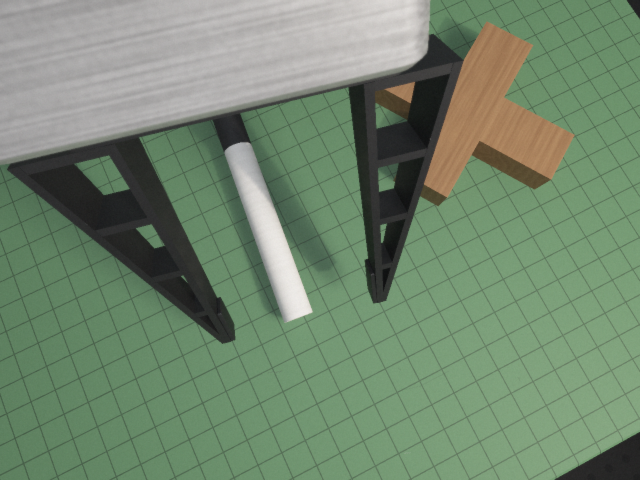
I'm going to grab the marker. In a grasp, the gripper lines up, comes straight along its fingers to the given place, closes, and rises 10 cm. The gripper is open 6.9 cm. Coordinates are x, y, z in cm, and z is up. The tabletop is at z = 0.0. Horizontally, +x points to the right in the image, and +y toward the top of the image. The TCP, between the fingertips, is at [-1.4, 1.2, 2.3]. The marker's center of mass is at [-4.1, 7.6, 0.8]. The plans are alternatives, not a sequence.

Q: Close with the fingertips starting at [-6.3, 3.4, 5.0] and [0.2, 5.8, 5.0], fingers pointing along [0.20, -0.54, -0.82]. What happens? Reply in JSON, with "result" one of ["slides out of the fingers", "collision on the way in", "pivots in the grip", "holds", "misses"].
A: {"result": "misses"}

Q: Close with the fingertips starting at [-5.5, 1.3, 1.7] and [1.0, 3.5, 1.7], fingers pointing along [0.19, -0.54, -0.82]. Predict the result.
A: It slips out as the fingers close.

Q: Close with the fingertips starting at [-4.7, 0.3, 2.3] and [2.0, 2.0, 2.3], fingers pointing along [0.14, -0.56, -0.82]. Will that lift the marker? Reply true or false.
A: false
